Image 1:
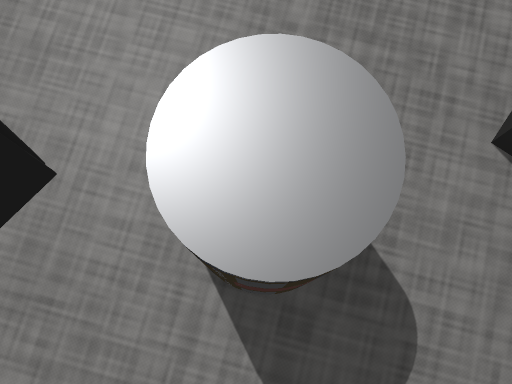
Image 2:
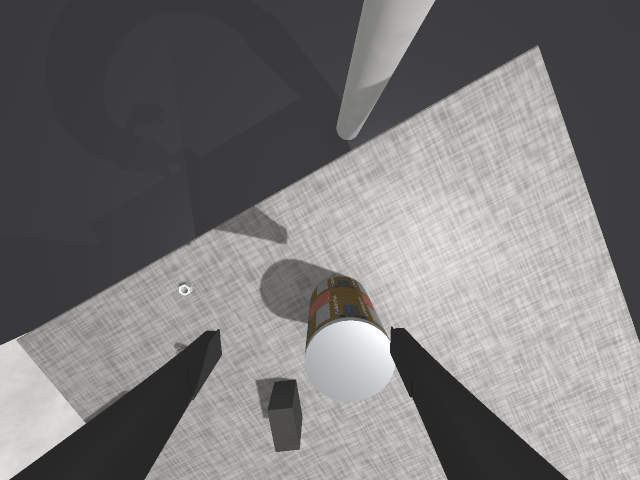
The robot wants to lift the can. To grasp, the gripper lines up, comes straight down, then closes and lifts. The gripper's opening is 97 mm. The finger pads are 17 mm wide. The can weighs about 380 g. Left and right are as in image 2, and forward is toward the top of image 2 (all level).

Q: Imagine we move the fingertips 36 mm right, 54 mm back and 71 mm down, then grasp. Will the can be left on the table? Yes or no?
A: No

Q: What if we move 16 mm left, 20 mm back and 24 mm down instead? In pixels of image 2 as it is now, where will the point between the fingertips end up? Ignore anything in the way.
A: [284, 346]

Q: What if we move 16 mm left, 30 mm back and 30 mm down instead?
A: [287, 352]

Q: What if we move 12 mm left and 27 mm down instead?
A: [290, 316]

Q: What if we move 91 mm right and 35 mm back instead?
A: [459, 393]

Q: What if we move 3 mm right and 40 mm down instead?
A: [313, 308]

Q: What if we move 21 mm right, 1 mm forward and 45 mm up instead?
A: [353, 408]

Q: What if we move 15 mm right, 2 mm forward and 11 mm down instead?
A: [330, 328]

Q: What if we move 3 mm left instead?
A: [300, 340]
